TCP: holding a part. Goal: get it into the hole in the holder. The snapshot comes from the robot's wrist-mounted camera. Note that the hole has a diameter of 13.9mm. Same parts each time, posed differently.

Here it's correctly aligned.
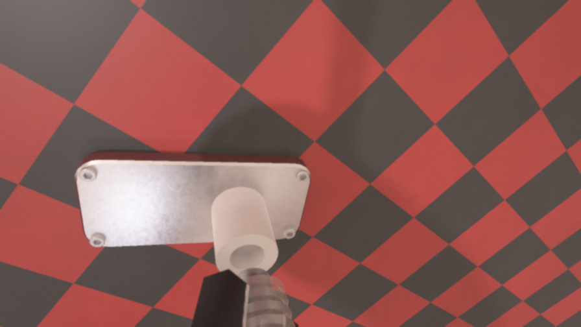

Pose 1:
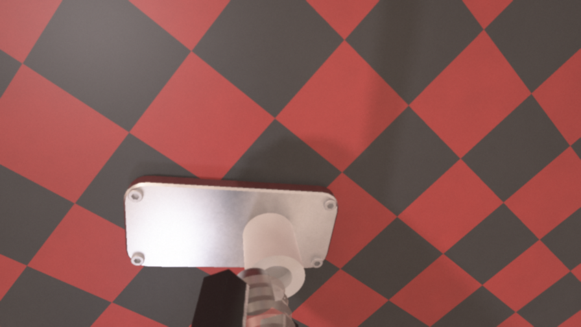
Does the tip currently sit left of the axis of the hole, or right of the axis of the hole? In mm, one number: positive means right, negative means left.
-9.1
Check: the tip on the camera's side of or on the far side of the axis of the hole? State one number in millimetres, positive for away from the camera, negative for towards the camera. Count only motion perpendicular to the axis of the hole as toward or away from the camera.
-11.2
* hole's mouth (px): (275, 279)
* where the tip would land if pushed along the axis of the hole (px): (250, 261)

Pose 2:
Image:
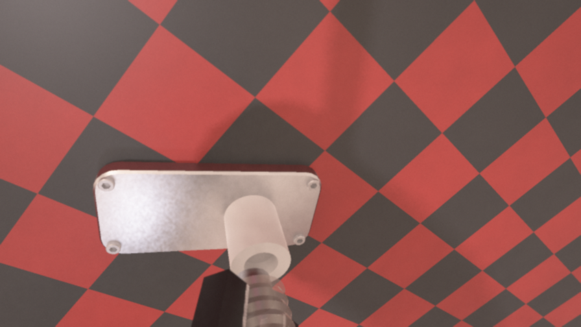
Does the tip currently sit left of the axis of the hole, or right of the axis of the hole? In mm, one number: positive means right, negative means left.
-4.7
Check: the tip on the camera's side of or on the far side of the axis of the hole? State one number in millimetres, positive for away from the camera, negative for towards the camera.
-5.8
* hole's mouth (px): (261, 264)
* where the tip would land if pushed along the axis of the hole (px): (247, 258)

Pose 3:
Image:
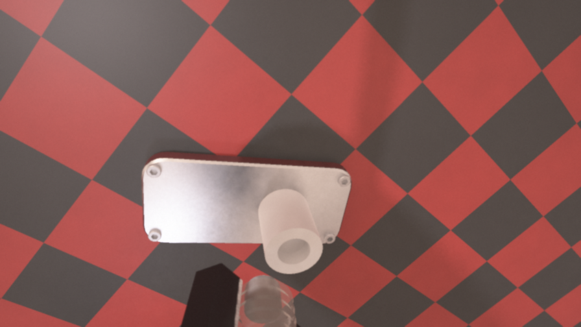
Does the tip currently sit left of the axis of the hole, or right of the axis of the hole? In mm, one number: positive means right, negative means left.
-14.9
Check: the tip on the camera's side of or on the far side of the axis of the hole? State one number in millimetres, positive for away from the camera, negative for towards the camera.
0.8
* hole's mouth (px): (294, 251)
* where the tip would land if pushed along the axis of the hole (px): (258, 260)

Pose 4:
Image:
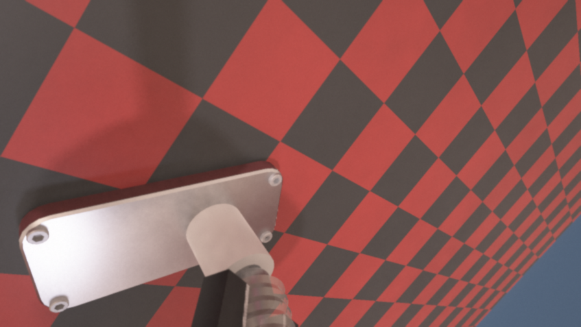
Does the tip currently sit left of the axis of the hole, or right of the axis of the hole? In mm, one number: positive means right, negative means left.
1.7
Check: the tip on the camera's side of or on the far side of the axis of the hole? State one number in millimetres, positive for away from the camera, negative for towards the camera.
-0.5
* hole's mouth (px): (245, 278)
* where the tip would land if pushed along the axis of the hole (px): (248, 275)

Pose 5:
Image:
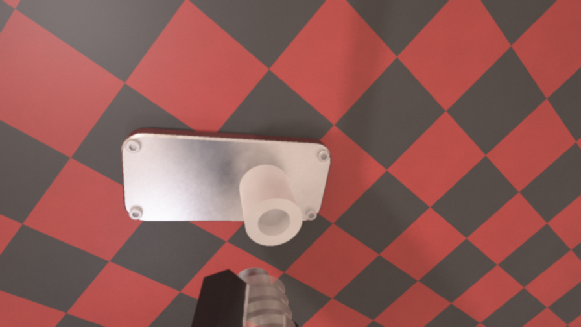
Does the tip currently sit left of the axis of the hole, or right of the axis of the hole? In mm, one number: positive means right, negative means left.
-13.2
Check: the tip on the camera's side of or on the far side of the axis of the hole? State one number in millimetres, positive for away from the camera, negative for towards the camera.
4.7
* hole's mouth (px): (274, 222)
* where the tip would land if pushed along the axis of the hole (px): (245, 238)

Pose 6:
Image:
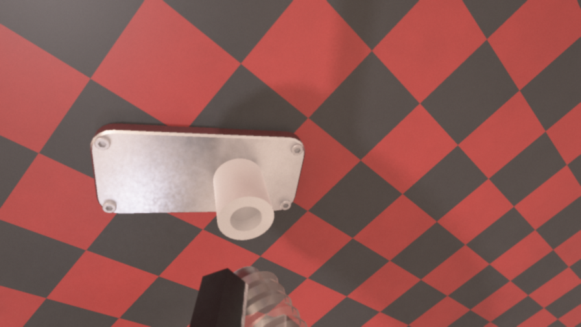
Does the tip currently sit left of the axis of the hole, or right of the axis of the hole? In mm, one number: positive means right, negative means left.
-5.7
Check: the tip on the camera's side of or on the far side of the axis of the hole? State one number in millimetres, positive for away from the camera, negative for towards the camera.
0.6
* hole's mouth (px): (246, 219)
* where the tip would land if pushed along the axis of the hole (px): (233, 222)

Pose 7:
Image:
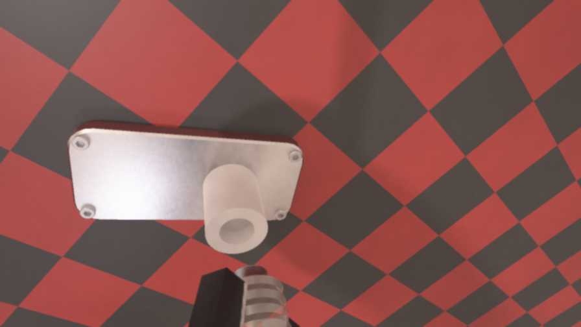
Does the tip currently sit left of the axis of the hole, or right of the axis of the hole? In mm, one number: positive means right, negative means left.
2.1
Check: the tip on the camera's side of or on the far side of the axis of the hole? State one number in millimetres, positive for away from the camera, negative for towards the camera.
5.3
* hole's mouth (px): (237, 231)
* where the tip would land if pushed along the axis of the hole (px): (243, 240)
